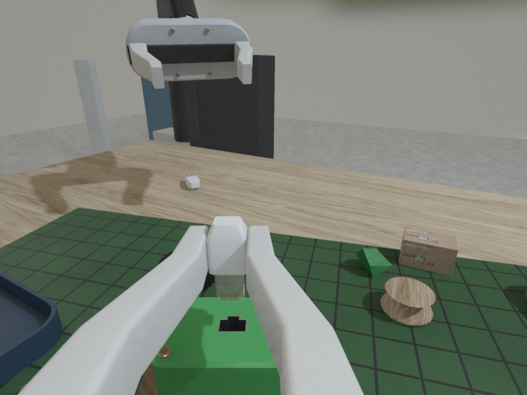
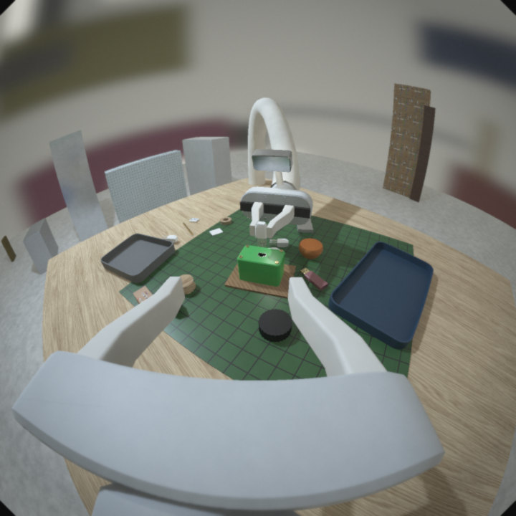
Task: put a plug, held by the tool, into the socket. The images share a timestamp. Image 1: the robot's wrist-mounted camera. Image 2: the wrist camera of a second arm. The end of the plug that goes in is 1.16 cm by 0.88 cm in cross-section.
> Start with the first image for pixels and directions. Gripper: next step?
It's lined up and straight, so push it straight in.
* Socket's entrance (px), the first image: (232, 325)
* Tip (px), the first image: (230, 296)
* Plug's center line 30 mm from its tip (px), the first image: (227, 235)
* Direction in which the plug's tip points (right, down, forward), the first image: [0.00, 0.92, 0.39]
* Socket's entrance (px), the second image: (261, 254)
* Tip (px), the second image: (261, 245)
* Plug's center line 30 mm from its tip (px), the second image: (261, 227)
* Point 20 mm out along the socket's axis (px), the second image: (261, 243)
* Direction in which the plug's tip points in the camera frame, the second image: [0.03, 0.80, 0.59]
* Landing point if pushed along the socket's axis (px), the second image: (262, 254)
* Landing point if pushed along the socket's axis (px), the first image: (232, 325)
